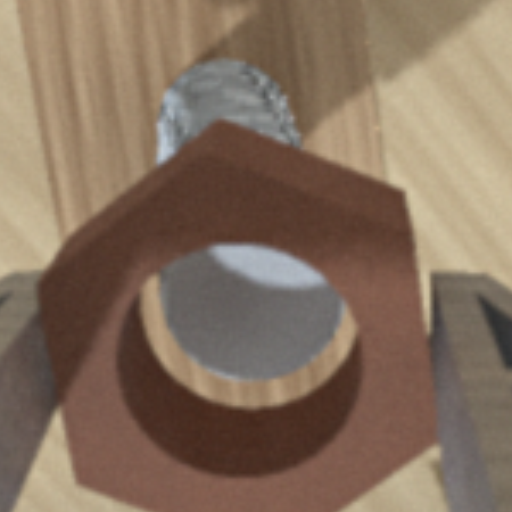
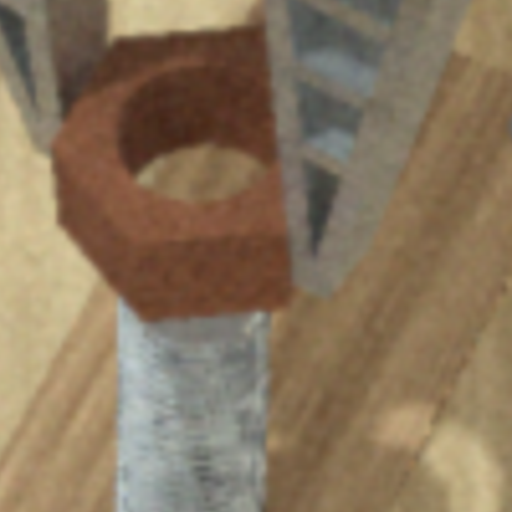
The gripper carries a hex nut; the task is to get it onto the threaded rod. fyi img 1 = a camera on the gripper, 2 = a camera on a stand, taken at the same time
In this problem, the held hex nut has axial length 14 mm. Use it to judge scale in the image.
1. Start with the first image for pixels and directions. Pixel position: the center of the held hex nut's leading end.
(250, 305)

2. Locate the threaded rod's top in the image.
(255, 299)

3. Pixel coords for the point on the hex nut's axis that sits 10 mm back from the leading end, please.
(242, 347)

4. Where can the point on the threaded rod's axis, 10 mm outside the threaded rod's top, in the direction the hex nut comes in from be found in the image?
(264, 348)

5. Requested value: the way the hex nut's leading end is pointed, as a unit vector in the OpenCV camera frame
[0.02, -0.23, 0.97]

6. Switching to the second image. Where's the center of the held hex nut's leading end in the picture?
(205, 213)

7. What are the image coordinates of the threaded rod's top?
(195, 281)

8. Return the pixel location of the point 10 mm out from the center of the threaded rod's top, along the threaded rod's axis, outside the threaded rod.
(196, 235)

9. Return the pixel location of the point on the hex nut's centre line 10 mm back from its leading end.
(201, 154)

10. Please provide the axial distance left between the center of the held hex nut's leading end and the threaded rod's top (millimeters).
8.7 mm

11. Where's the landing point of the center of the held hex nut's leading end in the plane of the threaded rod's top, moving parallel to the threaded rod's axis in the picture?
(204, 253)

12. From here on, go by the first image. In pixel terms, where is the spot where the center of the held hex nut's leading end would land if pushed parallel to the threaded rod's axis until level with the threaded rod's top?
(243, 265)

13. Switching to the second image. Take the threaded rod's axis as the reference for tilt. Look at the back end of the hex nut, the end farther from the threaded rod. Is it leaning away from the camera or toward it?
Away

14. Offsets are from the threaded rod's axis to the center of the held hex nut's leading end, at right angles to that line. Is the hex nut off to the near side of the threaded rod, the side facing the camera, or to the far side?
far

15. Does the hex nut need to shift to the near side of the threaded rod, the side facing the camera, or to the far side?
near

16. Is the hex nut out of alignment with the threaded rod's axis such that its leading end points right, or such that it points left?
Right
